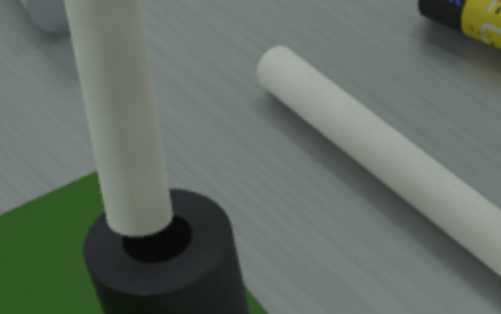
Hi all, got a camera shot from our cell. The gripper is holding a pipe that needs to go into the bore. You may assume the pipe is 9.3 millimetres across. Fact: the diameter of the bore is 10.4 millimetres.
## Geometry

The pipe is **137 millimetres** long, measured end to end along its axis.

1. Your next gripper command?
Swing the pipe's top 6 deg left and 7 deg towards the camera, pivoting on its bottom. Shift the pipe 1.6 mm right and 0.8 mm towards the camera. Then slide it straight in.
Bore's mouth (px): (157, 237)
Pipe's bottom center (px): (139, 216)
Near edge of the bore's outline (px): (164, 261)
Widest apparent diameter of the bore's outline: 71 px
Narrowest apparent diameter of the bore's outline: 49 px
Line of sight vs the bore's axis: 47 deg
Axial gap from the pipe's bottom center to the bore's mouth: 4.0 mm
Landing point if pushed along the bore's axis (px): (145, 236)
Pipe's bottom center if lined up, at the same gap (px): (151, 217)
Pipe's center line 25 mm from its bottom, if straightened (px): (97, 72)
